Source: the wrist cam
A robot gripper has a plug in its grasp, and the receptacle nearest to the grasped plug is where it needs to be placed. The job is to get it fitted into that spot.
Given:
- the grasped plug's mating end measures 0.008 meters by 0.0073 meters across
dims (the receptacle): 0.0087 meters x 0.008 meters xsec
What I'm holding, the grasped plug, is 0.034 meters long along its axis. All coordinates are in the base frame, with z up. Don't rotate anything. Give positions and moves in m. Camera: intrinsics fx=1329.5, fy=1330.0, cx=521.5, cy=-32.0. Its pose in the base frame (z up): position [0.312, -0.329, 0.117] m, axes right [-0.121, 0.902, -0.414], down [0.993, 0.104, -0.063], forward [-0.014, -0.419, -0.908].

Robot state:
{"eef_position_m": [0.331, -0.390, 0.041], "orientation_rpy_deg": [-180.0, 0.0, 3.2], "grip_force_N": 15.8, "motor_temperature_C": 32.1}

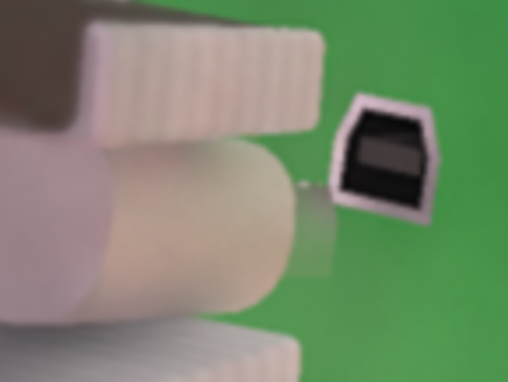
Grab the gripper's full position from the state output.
[0.331, -0.390, 0.041]
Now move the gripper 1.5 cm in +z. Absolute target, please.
[0.331, -0.390, 0.056]
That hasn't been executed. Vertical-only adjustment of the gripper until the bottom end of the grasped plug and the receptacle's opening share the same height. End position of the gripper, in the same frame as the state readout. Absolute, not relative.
[0.331, -0.390, 0.033]
